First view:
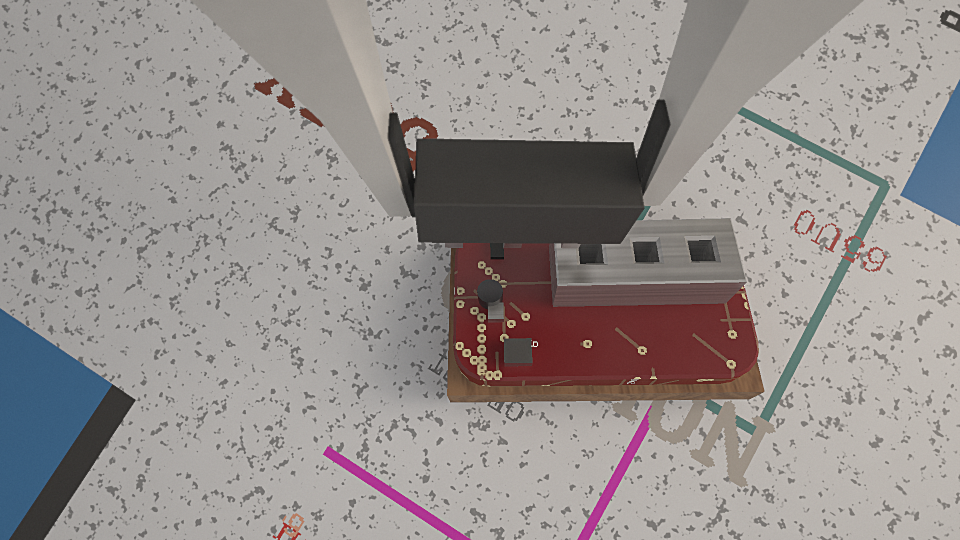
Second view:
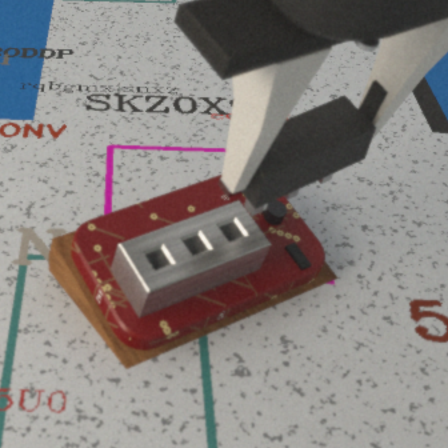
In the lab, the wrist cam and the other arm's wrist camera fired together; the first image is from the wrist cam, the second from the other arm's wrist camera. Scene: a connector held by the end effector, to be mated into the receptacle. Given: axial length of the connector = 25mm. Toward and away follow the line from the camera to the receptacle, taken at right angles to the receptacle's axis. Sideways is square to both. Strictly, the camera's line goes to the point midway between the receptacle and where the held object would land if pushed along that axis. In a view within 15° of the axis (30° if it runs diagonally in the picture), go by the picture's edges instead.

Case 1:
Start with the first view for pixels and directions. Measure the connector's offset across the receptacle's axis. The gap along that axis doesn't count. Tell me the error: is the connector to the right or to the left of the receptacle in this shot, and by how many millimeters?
To the left, 27.8 millimeters

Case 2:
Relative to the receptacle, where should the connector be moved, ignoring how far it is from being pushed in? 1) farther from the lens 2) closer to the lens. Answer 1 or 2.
1

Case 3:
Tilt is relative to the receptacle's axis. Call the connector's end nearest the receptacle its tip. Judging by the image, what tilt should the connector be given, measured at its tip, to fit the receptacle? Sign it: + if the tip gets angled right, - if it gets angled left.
6°

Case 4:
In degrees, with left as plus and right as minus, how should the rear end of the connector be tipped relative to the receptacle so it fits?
+6°

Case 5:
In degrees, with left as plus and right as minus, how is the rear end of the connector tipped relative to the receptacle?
-6°
